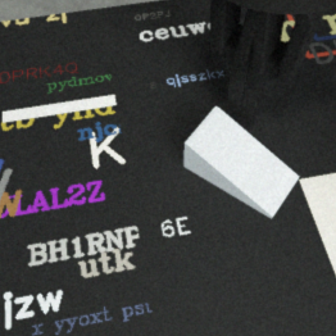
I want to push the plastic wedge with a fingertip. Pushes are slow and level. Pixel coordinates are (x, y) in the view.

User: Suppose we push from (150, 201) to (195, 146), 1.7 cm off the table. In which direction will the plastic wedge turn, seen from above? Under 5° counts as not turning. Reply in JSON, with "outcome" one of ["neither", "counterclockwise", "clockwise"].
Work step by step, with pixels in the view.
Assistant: In the view, it goes mostly up.
The center of mass is at (230, 158). Projected to the push's height, it's at (232, 151).
The push's line passes left of the center of mass.
Pushing up, left of the center of mass, turns it clockwise.
Answer: {"outcome": "clockwise"}
